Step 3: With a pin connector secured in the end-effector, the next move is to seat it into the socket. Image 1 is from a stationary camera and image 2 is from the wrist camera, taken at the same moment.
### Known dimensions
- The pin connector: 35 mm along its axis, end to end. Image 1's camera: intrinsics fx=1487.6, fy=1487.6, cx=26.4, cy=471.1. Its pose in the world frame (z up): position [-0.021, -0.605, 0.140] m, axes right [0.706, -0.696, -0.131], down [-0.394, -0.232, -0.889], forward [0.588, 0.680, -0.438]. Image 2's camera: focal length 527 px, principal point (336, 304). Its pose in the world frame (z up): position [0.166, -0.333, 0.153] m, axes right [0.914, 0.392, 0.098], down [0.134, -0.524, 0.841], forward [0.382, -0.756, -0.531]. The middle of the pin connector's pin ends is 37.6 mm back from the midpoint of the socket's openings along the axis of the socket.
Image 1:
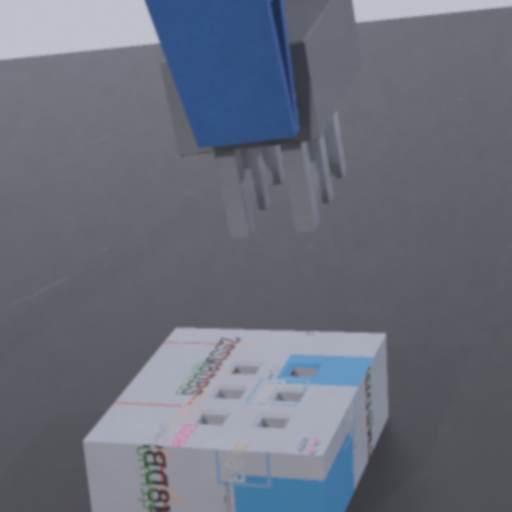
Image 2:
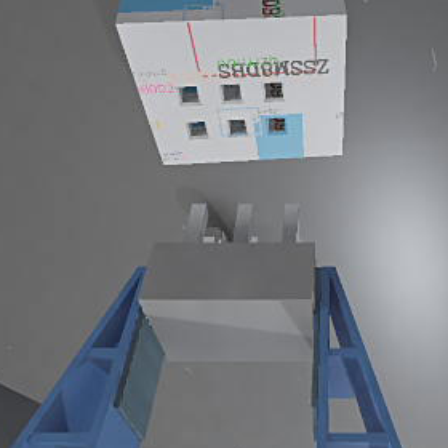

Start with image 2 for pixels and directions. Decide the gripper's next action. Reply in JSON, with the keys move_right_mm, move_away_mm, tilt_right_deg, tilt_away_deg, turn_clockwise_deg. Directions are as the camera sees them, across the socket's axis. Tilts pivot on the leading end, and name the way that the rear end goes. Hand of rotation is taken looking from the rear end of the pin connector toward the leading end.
{"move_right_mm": -4.0, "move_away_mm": -7.4, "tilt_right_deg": 6, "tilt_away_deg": 4, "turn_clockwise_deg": 1}
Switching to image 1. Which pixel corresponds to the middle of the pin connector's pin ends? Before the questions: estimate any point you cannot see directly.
(290, 203)
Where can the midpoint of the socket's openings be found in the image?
(257, 392)
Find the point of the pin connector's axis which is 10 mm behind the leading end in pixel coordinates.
(281, 152)
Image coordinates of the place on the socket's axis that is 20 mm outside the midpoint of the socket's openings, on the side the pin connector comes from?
(251, 297)
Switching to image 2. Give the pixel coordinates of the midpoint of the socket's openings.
(234, 111)
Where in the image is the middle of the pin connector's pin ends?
(249, 226)
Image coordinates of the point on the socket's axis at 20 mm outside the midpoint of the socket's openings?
(234, 159)
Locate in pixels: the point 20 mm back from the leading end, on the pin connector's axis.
(241, 283)
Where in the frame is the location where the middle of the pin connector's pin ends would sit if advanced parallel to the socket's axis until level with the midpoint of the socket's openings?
(248, 132)
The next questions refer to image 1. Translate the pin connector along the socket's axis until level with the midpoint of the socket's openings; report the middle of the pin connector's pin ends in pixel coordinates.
(300, 388)
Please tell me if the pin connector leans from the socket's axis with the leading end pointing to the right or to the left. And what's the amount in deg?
right, 6.4°
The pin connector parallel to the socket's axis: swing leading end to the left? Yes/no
yes
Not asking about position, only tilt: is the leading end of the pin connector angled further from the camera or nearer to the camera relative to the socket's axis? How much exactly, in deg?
further, 4.1°
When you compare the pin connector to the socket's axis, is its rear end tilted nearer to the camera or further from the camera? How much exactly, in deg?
nearer, 4.1°
